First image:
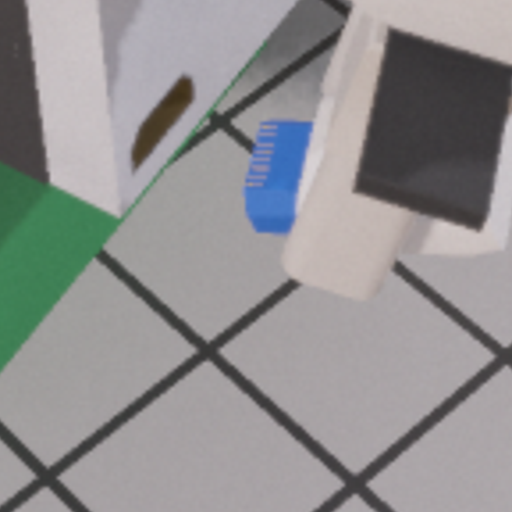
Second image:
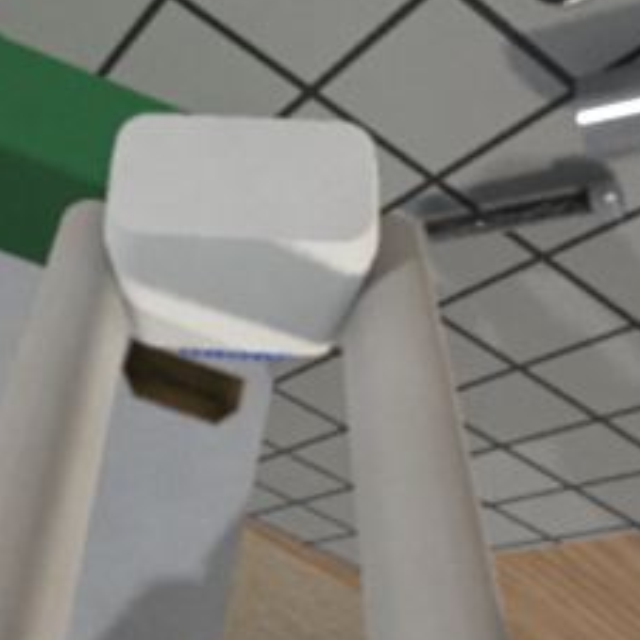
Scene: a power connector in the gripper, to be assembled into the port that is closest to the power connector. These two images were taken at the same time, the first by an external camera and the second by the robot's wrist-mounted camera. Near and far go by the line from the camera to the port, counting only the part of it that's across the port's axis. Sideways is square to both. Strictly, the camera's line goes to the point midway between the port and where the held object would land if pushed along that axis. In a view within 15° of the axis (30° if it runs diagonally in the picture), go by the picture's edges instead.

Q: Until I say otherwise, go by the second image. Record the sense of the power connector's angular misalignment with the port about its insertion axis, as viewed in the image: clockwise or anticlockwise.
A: anticlockwise
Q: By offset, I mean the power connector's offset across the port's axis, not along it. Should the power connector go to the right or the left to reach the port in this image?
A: The left
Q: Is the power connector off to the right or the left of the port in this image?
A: The right
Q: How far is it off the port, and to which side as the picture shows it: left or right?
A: 1.1 mm to the right
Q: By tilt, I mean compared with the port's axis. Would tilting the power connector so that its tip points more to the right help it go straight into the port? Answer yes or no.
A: no
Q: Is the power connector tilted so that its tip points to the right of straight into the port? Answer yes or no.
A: yes
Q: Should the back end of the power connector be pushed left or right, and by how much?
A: Right, 19°
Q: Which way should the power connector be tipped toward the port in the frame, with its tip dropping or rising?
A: dropping
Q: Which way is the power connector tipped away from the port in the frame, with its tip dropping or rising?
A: rising
